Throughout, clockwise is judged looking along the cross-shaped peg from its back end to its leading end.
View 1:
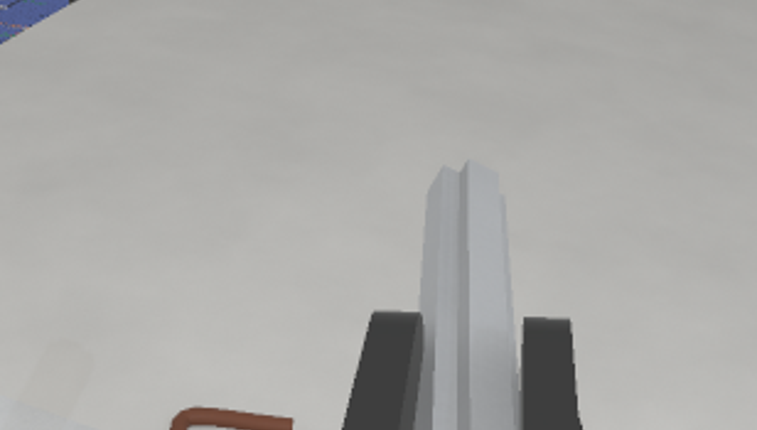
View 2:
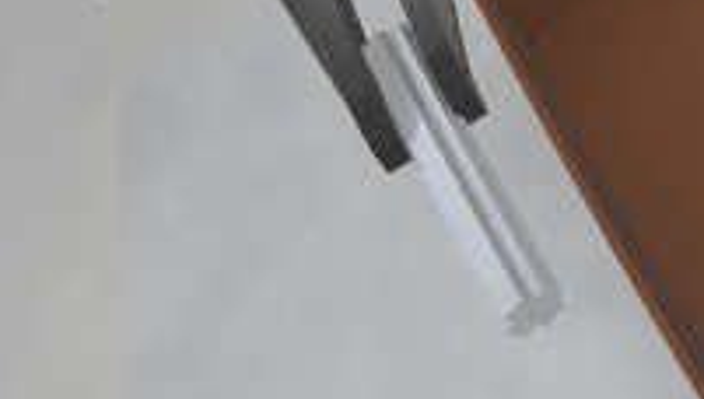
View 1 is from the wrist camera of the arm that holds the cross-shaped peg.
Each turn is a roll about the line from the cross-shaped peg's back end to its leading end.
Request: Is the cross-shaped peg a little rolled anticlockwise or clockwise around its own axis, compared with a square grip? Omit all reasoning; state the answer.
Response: clockwise
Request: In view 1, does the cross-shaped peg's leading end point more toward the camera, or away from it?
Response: away
